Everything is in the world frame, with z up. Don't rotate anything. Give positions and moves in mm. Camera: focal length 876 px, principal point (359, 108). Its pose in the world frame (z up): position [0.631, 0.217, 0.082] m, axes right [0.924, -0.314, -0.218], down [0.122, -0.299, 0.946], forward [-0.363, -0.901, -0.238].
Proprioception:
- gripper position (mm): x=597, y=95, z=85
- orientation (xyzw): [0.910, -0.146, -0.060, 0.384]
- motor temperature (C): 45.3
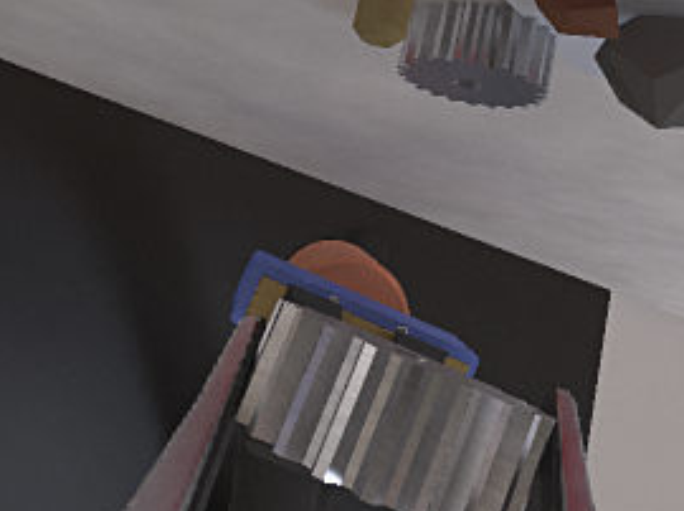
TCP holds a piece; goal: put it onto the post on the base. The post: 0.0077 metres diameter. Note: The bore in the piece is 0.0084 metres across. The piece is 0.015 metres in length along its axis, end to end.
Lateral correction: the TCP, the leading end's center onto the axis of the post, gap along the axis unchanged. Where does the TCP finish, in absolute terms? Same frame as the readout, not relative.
x=586, y=105, z=85
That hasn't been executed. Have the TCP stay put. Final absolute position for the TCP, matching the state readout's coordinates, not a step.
x=597, y=95, z=85
